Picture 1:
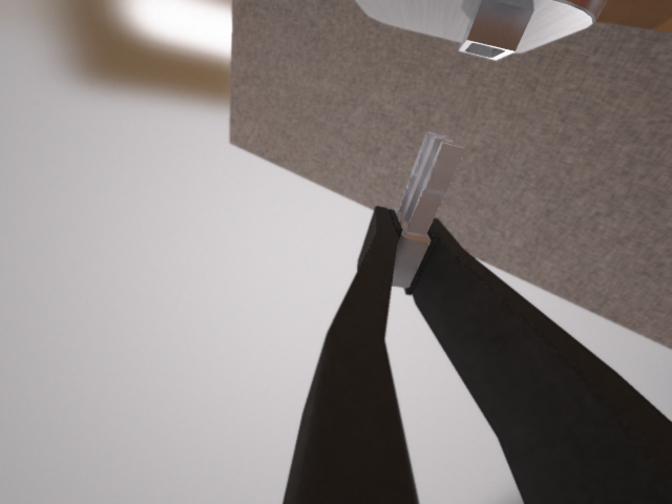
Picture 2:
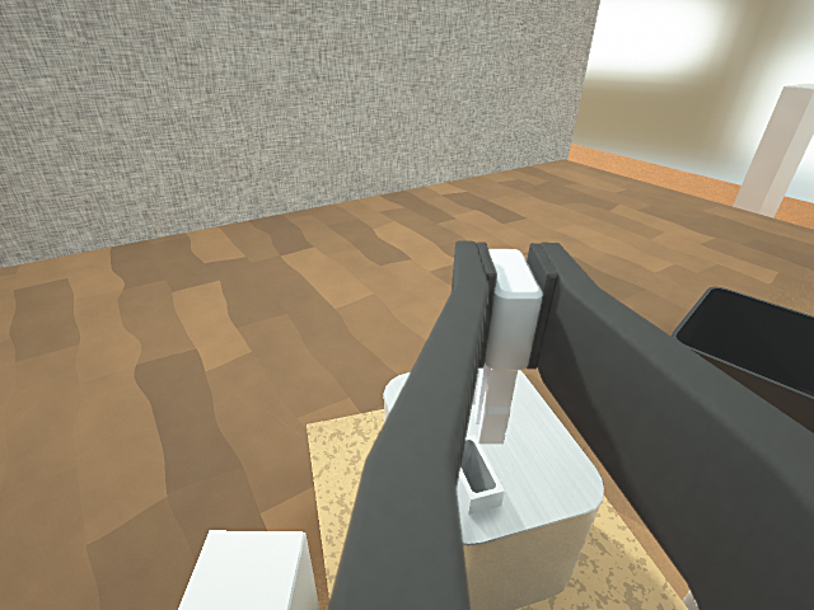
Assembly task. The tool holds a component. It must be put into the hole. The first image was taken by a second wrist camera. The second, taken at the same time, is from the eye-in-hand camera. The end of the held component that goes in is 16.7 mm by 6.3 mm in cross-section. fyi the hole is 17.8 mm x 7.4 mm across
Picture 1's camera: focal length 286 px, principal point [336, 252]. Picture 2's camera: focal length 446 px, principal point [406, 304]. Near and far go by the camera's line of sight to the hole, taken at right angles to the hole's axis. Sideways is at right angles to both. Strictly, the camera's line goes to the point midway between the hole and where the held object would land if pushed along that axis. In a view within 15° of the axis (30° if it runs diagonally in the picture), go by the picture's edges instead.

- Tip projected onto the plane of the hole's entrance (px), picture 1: [481, 49]
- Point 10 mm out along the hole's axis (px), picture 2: [476, 441]
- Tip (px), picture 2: [486, 421]

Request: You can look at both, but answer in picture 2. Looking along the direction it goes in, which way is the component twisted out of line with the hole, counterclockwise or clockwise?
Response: It's twisted 16.1° clockwise out of line.

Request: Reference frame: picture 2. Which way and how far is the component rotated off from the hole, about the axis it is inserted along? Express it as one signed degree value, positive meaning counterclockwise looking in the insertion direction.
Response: -16.1°
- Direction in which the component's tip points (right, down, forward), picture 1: [0.22, -0.82, -0.53]

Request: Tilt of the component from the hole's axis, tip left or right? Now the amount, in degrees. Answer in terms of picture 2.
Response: 0.0 degrees

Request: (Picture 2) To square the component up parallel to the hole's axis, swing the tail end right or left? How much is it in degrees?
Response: 0.0 degrees
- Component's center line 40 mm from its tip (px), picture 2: [507, 289]
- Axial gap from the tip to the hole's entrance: 20.5 mm
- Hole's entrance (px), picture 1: [483, 51]

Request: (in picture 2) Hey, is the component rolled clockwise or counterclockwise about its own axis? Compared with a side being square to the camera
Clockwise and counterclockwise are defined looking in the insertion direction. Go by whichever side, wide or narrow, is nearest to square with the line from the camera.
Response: Counterclockwise

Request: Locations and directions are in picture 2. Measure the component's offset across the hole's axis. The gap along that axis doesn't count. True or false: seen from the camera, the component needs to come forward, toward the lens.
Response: False
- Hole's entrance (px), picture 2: [472, 464]
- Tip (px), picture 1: [444, 139]

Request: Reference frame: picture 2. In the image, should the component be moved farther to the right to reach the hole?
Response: No
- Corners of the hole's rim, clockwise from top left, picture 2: [449, 443], [472, 438], [498, 487], [473, 494]
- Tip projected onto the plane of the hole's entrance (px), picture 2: [478, 471]
